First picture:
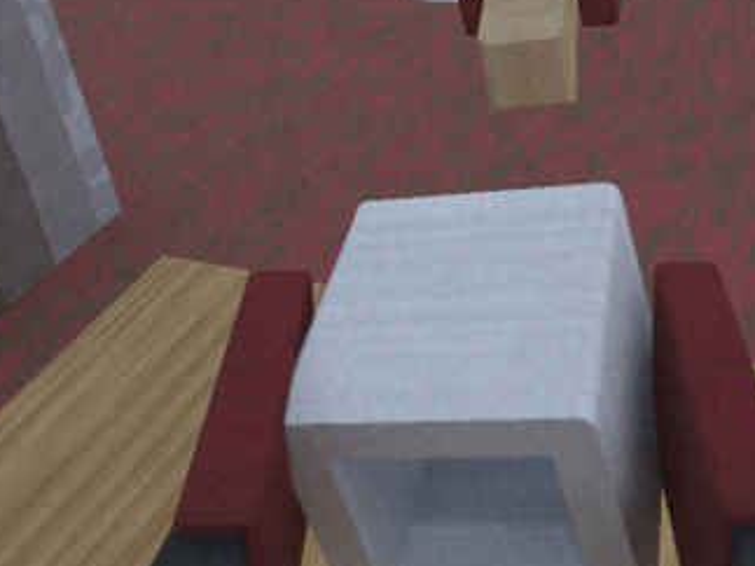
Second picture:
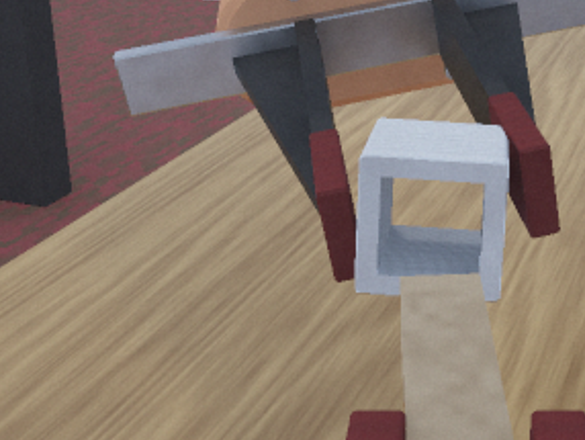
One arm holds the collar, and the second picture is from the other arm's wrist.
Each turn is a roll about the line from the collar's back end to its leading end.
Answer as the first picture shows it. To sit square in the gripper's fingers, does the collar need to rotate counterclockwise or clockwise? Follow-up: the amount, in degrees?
Clockwise, 13°

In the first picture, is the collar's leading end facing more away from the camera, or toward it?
Away

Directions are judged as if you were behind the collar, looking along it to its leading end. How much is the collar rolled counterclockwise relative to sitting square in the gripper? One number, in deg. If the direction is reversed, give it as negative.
13
